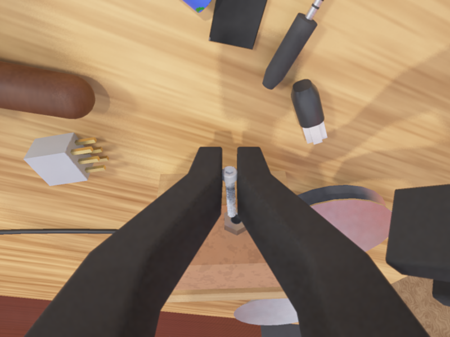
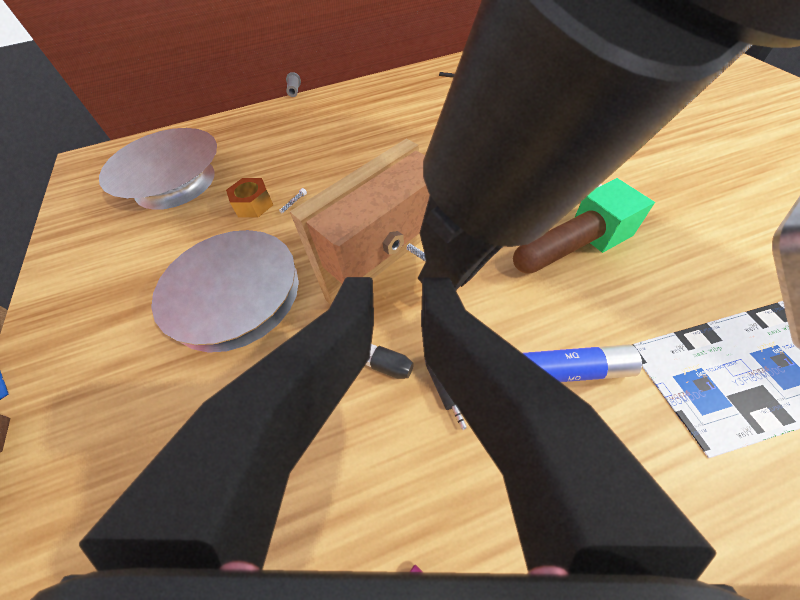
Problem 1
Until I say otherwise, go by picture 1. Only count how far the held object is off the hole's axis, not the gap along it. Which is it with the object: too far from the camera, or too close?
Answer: Too close to the camera, 2.4 mm.
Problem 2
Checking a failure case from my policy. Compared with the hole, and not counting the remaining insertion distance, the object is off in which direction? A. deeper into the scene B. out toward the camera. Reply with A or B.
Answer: B
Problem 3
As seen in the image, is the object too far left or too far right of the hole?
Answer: Too far left
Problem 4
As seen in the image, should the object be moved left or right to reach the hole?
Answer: Right
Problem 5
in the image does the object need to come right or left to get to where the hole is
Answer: right
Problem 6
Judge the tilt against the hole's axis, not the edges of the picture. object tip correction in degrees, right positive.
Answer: -2
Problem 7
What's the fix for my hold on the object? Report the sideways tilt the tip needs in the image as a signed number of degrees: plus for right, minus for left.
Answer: -2°
